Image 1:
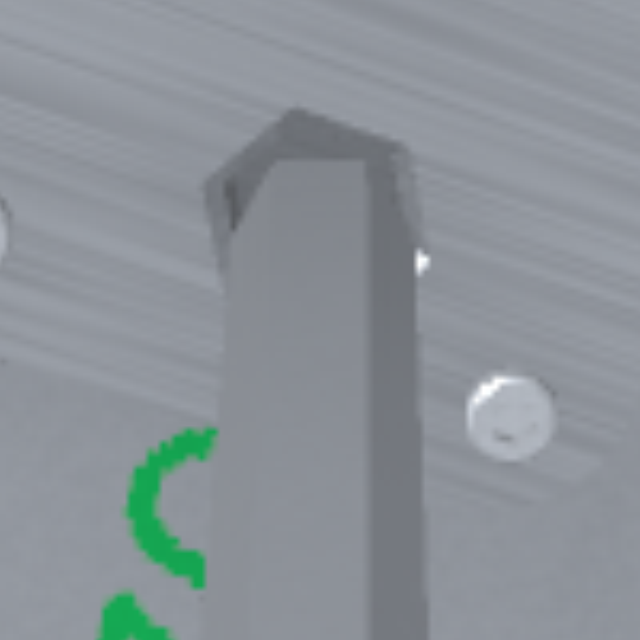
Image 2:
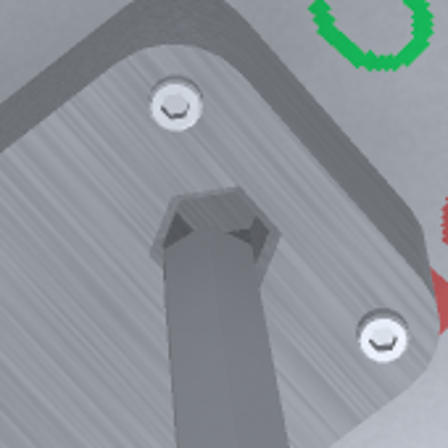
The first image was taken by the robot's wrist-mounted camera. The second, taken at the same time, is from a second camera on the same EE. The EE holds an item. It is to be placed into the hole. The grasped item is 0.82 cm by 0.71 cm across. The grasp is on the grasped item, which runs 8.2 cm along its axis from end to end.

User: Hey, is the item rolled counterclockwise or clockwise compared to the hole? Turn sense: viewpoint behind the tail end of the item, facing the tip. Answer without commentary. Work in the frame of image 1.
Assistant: counterclockwise
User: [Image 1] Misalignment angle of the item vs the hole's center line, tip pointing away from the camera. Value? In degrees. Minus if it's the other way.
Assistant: -6
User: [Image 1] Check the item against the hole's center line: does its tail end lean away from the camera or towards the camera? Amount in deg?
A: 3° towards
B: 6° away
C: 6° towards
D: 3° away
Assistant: B
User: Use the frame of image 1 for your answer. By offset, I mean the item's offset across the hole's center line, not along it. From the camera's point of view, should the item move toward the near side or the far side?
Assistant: Toward the far side.
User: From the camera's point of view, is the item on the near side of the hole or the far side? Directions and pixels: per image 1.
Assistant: The near side.
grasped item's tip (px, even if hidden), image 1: (322, 229)
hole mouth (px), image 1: (316, 222)
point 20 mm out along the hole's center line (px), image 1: (325, 372)
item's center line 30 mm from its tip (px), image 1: (316, 551)
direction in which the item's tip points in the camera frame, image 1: [-0.01, -0.52, 0.85]
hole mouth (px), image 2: (215, 244)
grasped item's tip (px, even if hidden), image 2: (207, 269)
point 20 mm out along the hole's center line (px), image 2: (210, 373)
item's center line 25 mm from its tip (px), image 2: (227, 419)
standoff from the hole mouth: 3 mm
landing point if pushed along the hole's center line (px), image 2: (208, 249)
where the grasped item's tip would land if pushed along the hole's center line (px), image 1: (321, 207)
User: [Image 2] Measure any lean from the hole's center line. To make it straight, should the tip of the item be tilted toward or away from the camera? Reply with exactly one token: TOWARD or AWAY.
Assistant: TOWARD
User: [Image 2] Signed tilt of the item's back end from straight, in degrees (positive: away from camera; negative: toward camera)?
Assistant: -4°
